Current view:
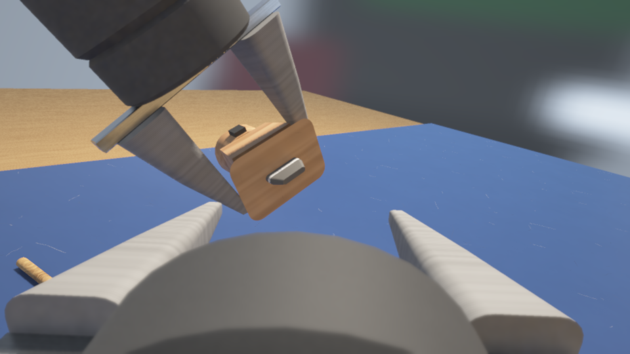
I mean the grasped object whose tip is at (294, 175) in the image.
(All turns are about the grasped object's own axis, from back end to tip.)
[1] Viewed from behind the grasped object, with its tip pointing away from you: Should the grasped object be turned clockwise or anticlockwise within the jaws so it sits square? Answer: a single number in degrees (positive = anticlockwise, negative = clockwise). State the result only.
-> -12.3
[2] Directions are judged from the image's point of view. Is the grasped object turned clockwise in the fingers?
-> yes
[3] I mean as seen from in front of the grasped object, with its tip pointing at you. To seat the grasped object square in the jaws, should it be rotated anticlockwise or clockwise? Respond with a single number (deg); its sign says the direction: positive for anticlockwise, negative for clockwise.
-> 12.3
